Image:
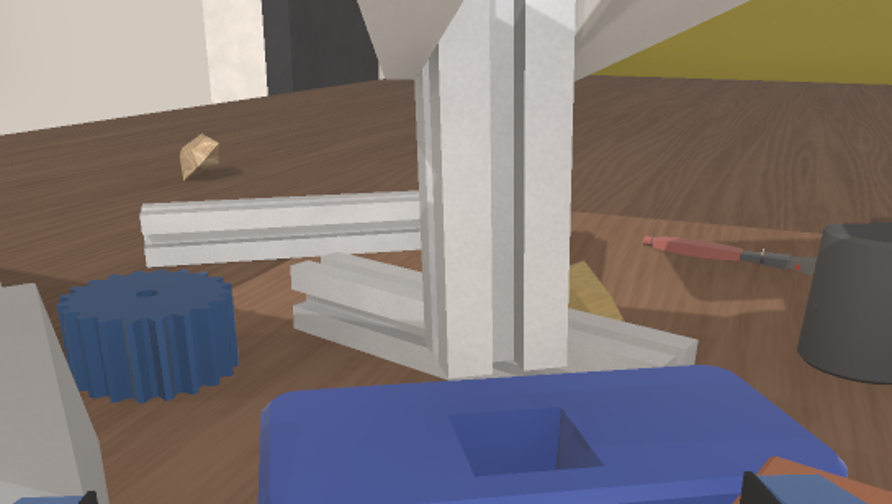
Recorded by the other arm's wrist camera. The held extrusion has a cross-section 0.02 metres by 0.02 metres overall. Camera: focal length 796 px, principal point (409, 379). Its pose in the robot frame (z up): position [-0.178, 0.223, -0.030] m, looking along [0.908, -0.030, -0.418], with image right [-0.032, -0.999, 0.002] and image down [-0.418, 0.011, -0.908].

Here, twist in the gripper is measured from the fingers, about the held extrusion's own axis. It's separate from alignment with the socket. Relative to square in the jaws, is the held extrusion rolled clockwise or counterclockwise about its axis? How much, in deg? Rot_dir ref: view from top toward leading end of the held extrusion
0°
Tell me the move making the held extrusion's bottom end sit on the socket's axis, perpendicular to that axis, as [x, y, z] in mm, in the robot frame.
[-8.7, -4.5, 0.0]
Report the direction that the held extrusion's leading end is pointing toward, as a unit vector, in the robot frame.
[-0.08, -0.05, -1.00]
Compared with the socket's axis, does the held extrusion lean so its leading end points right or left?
right
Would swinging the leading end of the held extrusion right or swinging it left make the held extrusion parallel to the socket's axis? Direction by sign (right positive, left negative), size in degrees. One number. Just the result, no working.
-3
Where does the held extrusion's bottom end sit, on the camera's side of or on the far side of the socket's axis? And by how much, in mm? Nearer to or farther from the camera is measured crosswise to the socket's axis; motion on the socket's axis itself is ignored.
far side, 8 mm
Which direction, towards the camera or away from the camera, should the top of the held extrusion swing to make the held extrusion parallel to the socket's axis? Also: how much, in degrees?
towards, 4°
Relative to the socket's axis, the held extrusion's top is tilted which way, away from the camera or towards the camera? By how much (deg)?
away, 4°
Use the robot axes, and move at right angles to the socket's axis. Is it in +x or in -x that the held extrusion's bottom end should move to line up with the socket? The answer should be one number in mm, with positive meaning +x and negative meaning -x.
-9
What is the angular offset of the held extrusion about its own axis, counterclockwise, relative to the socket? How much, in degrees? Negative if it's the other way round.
1
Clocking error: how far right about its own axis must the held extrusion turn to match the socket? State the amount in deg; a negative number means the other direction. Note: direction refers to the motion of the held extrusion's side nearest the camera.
-1
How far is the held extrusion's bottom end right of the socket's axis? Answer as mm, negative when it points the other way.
-6
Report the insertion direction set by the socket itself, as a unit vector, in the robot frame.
[0.00, 0.00, -1.00]
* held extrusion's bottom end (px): (491, 353)
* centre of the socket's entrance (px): (521, 439)
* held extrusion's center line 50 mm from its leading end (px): (488, 44)
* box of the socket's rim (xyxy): [447, 407, 604, 476]
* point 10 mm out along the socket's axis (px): (525, 386)
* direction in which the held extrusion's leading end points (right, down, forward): [0.05, 0.94, 0.35]
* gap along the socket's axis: 12 mm
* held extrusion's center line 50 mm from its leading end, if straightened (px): (507, 43)
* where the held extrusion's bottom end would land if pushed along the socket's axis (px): (488, 416)
